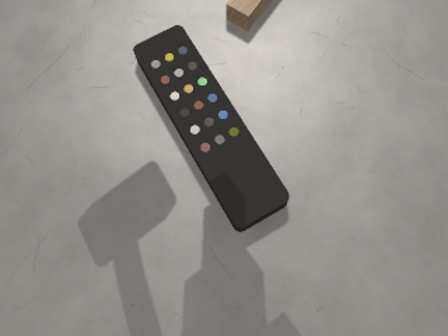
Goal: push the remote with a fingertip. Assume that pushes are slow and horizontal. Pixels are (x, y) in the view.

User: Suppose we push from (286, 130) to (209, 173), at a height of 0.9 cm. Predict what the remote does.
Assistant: It slides, and turns clockwise by about 30° (seen from above).

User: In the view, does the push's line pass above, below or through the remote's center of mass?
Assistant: Below it

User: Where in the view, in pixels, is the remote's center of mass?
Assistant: (207, 122)

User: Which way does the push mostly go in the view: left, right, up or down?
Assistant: left
